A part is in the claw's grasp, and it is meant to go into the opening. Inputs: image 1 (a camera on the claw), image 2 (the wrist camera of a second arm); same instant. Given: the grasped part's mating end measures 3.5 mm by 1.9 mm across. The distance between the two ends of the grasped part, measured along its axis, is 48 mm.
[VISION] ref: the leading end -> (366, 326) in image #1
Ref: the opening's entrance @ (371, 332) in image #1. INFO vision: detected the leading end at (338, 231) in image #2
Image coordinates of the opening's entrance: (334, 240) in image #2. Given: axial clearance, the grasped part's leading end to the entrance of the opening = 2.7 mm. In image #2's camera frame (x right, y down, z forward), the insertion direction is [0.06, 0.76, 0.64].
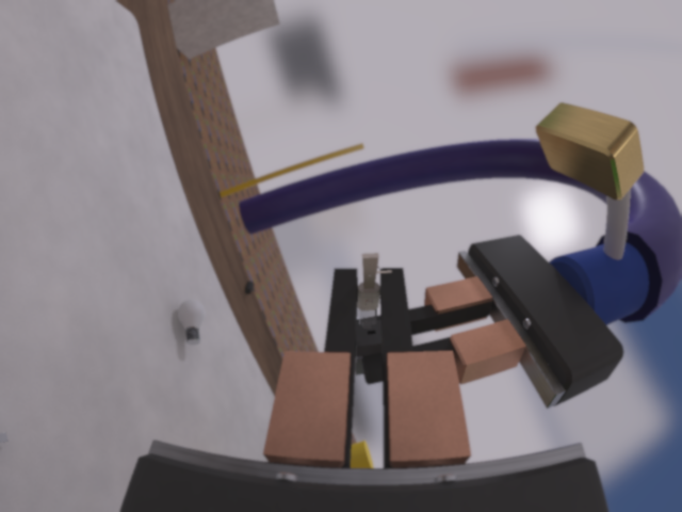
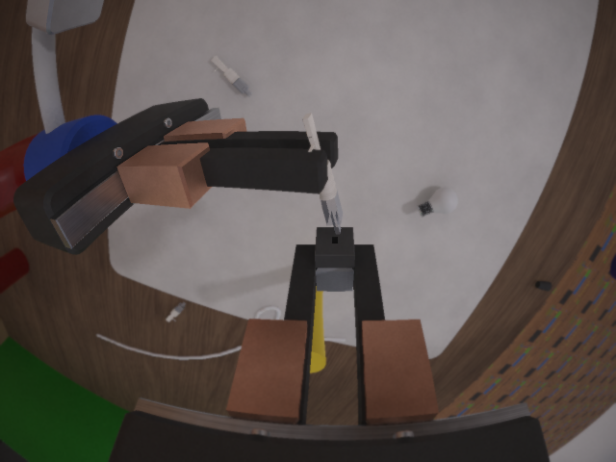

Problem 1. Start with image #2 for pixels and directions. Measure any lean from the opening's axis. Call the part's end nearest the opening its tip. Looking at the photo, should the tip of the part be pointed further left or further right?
It should be pointed further left.
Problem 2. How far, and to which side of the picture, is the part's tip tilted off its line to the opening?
12° to the right
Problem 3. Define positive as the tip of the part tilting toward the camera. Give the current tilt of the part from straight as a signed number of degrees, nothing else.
3
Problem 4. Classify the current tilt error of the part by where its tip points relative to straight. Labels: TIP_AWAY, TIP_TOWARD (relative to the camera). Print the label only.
TIP_TOWARD
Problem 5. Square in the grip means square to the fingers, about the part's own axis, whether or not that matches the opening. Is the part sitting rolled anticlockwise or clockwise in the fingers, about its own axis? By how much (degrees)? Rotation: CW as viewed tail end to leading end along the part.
Hard to tell from this view: somewhere between 10° clockwise and 24° anticlockwise. I'd look again from closer, or from another side.
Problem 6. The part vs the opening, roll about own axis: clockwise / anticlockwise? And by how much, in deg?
Unclear from this view: probably between 27° clockwise and 7° anticlockwise. A closer look or another angle would help.
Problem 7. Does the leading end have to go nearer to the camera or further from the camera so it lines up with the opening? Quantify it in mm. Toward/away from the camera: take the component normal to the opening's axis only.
2.1 mm nearer
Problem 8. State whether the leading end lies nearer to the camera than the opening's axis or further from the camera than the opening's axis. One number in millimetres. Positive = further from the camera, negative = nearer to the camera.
+2.1
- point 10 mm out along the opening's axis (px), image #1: (372, 317)
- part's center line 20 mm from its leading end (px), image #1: (368, 301)
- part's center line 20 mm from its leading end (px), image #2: (327, 188)
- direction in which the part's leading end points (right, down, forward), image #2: [0.26, 0.78, 0.57]
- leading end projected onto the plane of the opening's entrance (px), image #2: (338, 236)
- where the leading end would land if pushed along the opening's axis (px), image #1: (366, 330)
